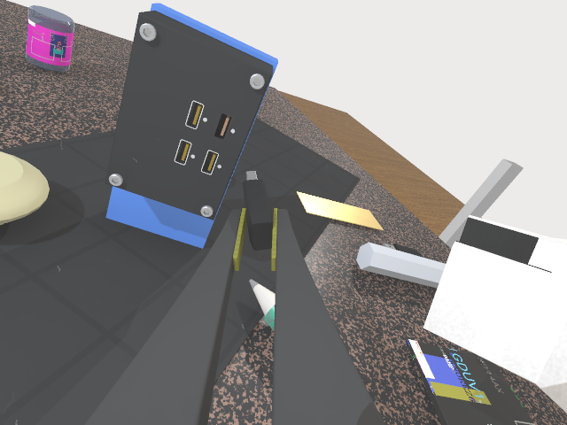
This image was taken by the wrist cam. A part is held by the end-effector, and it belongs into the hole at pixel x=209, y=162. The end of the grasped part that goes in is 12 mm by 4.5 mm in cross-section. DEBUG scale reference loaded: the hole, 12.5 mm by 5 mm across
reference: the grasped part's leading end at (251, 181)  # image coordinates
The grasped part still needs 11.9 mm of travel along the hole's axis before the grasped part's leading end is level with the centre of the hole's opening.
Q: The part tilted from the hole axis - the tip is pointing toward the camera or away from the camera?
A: toward
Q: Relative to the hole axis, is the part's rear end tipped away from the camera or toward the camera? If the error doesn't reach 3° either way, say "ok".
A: ok
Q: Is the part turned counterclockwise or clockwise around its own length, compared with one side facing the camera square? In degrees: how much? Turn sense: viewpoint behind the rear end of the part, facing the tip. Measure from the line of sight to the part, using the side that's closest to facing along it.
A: 7.2° clockwise
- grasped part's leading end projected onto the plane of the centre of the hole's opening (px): (252, 171)
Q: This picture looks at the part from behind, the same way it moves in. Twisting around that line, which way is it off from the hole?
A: Counterclockwise.
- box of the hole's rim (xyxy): [201, 150, 218, 174]
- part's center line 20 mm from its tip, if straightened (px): (249, 201)
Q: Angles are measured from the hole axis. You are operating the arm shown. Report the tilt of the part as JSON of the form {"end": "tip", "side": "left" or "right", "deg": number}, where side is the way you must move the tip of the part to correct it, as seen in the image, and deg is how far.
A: {"end": "tip", "side": "right", "deg": 9.6}
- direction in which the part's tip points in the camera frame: [-0.18, -0.59, 0.79]
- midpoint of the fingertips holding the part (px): (260, 214)
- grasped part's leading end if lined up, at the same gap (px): (206, 172)
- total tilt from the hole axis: 9.8°
